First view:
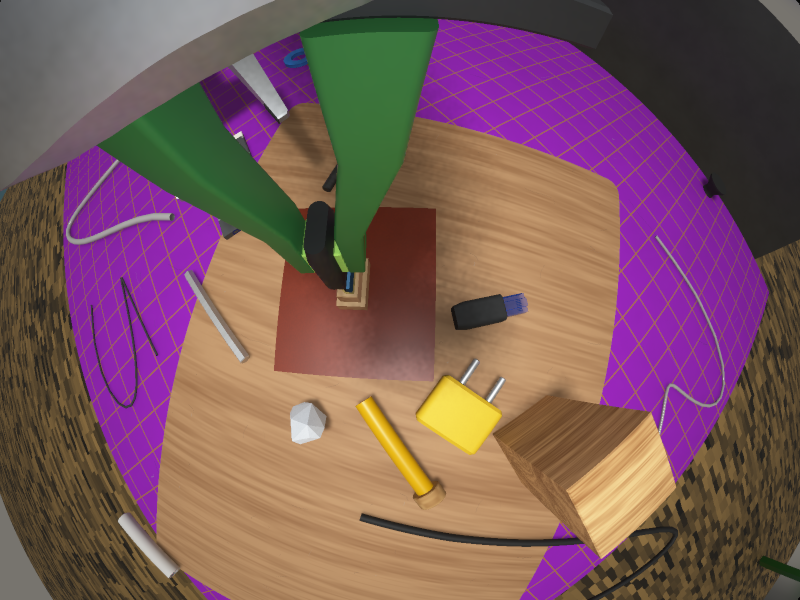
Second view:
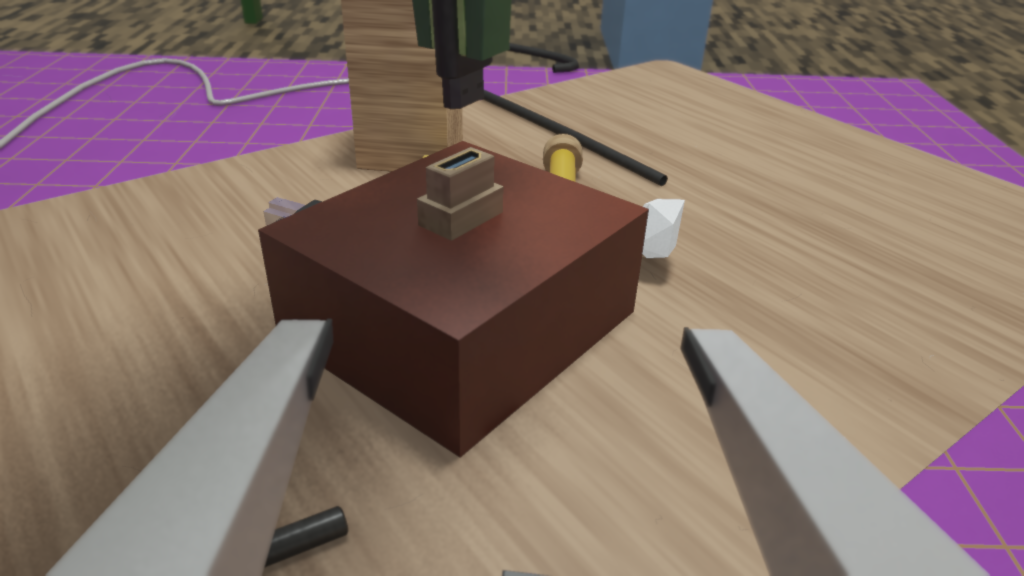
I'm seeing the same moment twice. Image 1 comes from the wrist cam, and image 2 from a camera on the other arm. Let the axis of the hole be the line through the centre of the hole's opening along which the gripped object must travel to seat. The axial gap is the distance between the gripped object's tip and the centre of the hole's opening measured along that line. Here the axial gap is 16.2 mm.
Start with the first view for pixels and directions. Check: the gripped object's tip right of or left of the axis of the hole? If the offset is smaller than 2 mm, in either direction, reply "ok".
ok
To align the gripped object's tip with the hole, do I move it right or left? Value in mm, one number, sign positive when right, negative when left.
-0.3
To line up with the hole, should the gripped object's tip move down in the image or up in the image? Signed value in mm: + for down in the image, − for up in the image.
-3.1
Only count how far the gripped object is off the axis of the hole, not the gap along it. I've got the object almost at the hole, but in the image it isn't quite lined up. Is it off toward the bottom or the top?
bottom
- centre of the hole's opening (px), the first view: [348, 275]
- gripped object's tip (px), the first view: [340, 271]
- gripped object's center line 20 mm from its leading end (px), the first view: [329, 251]
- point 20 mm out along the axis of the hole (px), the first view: [338, 260]
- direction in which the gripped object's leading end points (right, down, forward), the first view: [0.00, 0.23, 0.97]
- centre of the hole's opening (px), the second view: [460, 160]
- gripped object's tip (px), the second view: [466, 101]
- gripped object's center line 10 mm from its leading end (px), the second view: [465, 65]
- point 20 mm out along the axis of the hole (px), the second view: [459, 91]
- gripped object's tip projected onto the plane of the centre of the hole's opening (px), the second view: [466, 156]
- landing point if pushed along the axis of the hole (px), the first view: [348, 282]
